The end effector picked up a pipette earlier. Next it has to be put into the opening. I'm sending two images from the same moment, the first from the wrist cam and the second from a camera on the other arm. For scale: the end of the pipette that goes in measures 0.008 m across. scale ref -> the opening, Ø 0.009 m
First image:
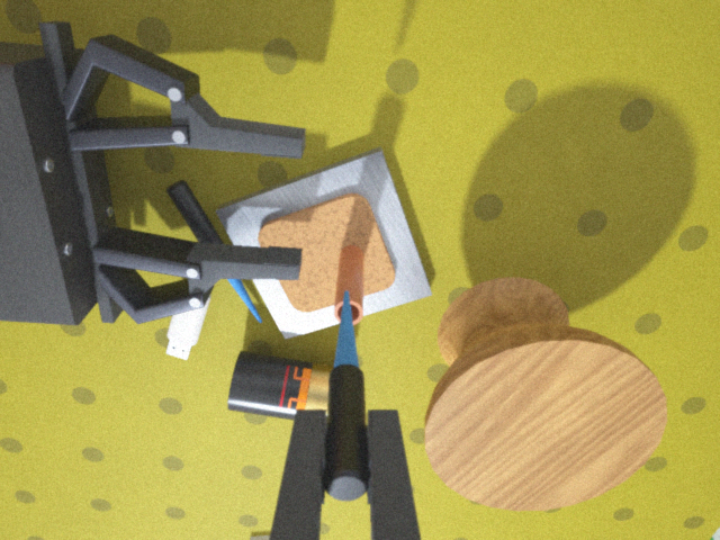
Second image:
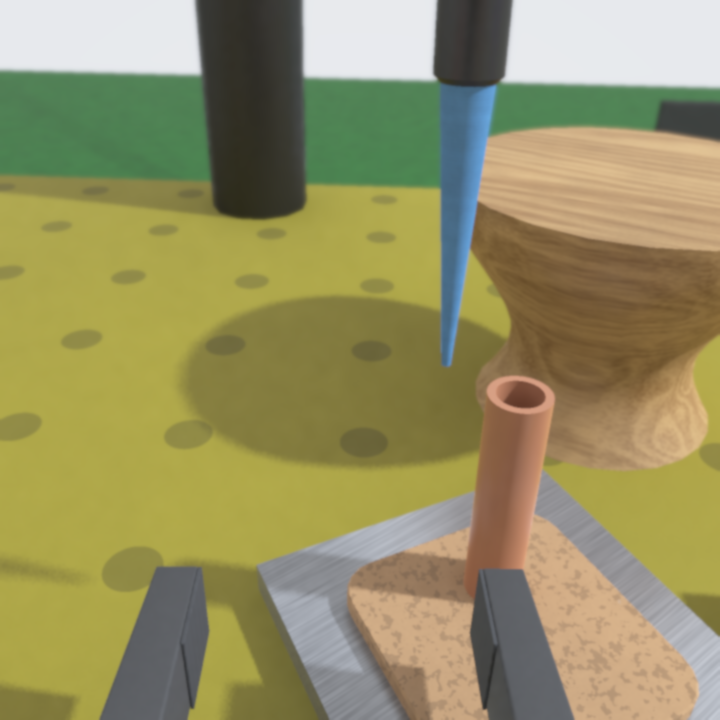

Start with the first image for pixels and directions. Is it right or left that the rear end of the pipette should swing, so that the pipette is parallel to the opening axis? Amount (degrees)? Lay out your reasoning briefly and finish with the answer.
Tip at (346, 292)
50 mm back along its center line: (346, 383)
If it were straight, that would be at (340, 383)
The difference has a component of 6.5 px right
At about 3.47 px/mm, that's 6.5 / 3.47 = 1.9 mm
Its rear end leans asin(1.9 / 50) = 2° that way, so its tip points left
Answer: left, 2°
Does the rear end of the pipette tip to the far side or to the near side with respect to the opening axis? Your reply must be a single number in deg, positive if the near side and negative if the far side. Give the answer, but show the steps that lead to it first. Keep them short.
If it were straight, the pipette would be seen about 32° from end-on
It's seen about 32° from end-on
Its rear end leans 32 - 32 = 0°
Answer: 0
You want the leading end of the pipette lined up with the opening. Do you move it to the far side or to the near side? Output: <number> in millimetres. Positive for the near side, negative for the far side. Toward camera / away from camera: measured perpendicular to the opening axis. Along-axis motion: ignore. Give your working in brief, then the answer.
The first image: tip at (346, 292), opening at (348, 313)
The second image: tip at (445, 364), opening at (520, 394)
Let g be the gap along the axis, d the offset away from the first image's camera, and s the offset to the right in the first image
s ≈ -1.3 mm
In the first image it looks -7.8 mm out along the axis: 0.56 g + 0.83 d = -7.8
In the second image it looks 3.2 mm out along the axis: 0.84 g + 0.16 d + 0.53 s = 3.2
Solving: g = 7.4 mm, d = -14.4 mm
Answer: -14.4
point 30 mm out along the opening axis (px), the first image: (345, 361)
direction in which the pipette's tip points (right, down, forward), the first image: [-0.02, -0.49, 0.87]
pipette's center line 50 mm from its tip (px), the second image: (470, 56)
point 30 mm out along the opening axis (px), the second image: (544, 239)
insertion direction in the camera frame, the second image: [-0.01, 0.85, 0.53]
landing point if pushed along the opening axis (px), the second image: (442, 398)
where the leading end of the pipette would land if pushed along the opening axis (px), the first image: (347, 282)
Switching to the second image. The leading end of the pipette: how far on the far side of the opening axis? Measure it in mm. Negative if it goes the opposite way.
-4.5
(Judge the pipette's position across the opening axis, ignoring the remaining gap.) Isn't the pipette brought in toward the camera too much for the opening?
Yes
